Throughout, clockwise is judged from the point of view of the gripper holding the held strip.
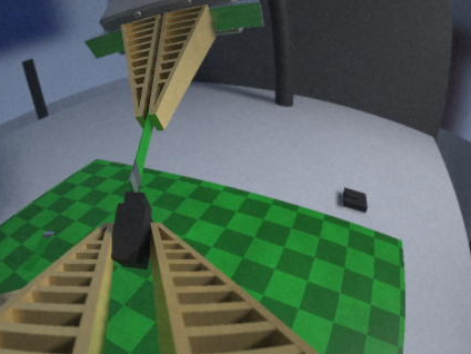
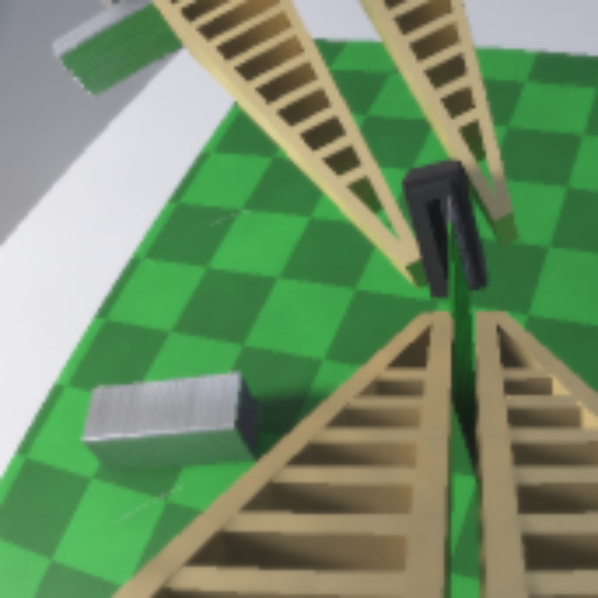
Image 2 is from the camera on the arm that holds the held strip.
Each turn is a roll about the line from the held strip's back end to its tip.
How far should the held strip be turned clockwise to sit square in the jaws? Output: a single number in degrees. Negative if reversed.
13
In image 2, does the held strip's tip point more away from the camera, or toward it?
away
